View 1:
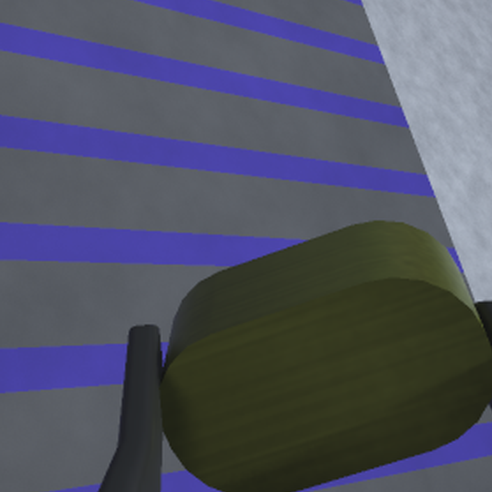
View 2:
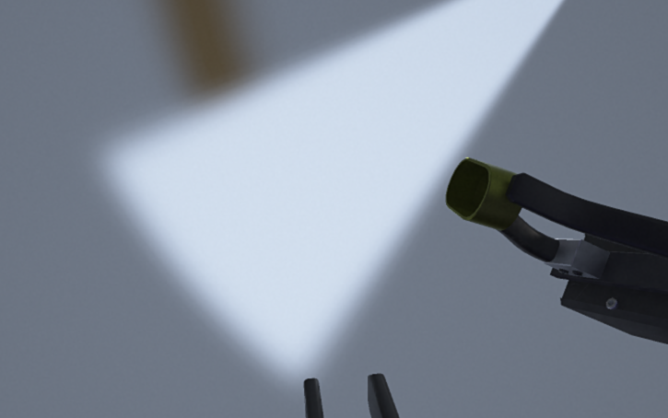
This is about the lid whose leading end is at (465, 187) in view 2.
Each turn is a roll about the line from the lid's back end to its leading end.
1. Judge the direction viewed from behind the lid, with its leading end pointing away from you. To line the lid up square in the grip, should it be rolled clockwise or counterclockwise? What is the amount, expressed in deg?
Clockwise, 19 deg
